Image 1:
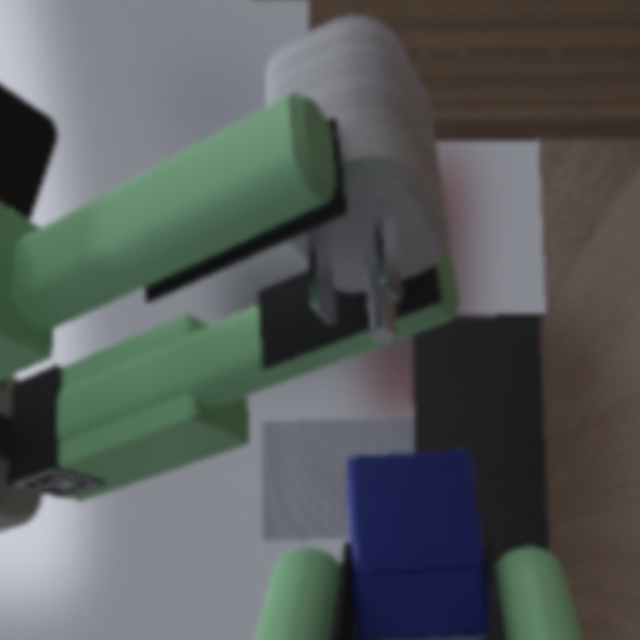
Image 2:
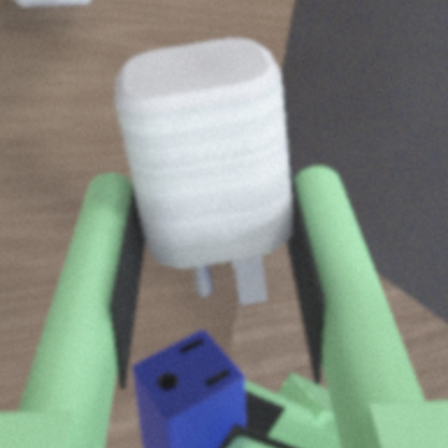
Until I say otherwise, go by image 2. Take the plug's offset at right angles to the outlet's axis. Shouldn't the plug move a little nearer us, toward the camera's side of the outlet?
Yes
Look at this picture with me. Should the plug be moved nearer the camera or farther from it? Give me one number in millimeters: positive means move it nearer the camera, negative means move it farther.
+1 mm
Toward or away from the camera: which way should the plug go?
Toward the camera
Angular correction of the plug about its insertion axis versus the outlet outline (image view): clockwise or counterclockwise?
counterclockwise
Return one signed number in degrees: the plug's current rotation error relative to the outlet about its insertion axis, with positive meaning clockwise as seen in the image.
27
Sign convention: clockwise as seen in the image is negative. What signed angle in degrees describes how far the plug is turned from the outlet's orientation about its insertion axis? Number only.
-27
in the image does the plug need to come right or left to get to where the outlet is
left
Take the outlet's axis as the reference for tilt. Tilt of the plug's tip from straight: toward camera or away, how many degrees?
Away, 3°
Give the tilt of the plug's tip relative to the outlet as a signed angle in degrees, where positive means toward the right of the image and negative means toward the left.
+5°
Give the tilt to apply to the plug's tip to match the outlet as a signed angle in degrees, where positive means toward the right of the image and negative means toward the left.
-5°
